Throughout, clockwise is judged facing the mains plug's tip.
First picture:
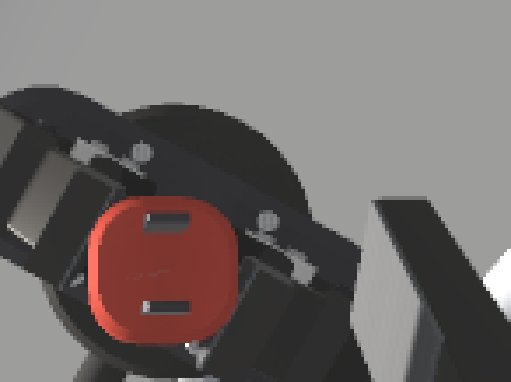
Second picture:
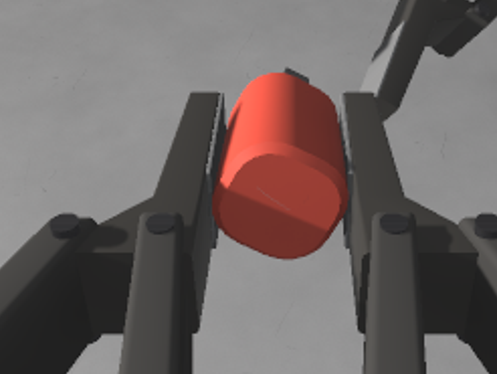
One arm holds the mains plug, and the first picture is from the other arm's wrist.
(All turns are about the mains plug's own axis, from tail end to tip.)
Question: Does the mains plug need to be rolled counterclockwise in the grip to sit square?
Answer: no

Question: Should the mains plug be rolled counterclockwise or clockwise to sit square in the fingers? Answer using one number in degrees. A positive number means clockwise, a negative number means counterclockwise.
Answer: 28.6
